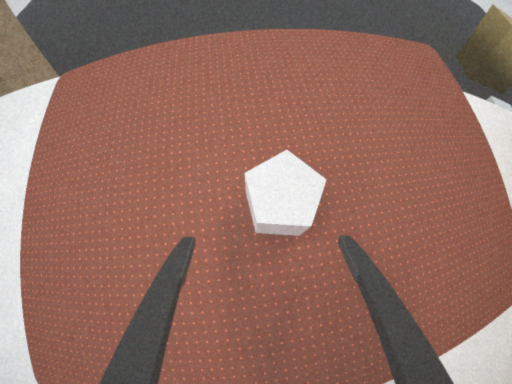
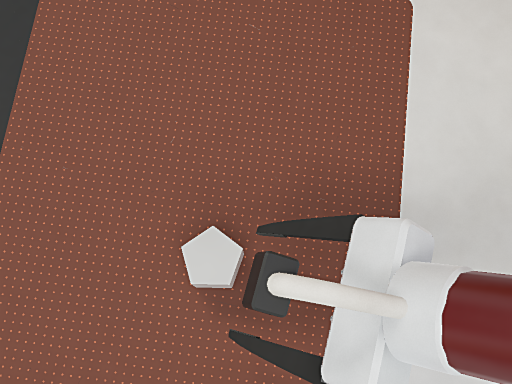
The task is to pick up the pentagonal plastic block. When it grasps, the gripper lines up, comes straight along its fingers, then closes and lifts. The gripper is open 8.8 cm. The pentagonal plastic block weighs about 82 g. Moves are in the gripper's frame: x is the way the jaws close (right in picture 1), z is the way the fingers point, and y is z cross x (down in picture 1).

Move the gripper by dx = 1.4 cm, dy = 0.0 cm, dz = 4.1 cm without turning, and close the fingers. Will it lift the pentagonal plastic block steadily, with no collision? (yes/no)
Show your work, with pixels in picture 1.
Open fingertips: (224, 206) and (339, 206)
Their height above the table: 2.3 cm
Way in: clear.
The fingers overlap it by 2.6 cm from their tips.
Width at the pads: 4.7 cm
Once gripped, the pads press on it about 20° from head-on.
Weight: about 82 g
Center of mass: (282, 198)
The pads can hold that.
Answer: yes
